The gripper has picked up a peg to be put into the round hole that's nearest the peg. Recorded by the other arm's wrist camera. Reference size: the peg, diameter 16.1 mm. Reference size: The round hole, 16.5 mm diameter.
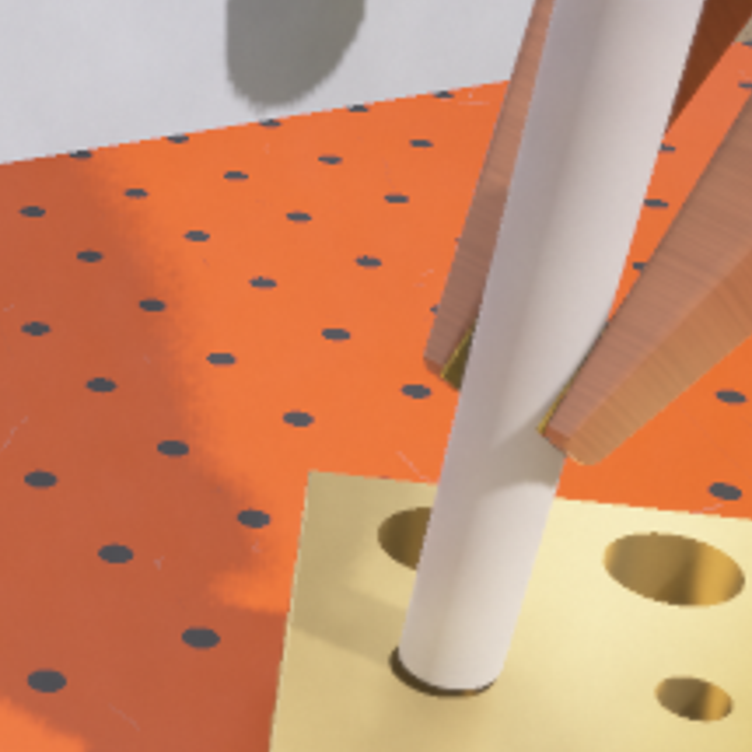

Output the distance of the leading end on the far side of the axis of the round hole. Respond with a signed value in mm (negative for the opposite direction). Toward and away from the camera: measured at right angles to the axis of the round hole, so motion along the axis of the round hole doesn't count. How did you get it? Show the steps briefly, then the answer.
Leading end at (450, 655), round hole at (442, 666)
Gap along the axis ≈ 0.7 mm
Pushed straight in, it lands at (449, 659)
Its miss has a component of 8.3 px away from the camera
Scale that way ≈ 3.62 px/mm
Offset = 8.3 / 3.62 = 2.3 mm
=> 2.3
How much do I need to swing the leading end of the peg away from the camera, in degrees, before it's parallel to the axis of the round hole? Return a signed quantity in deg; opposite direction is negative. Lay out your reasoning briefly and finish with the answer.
Leading end at (450, 655)
50 mm back along its center line: (529, 364)
If it were straight, that would be at (522, 349)
The difference has a component of 12.2 px toward the camera
At about 3.22 px/mm, that's 12.2 / 3.22 = 3.8 mm
Its top leans asin(3.8 / 50) = 4° that way, so its leading end points away from the camera
=> -4
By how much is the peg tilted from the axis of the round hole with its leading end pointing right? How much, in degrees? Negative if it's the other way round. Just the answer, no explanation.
-2
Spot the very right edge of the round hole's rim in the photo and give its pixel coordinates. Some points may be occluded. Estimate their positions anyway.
(496, 677)
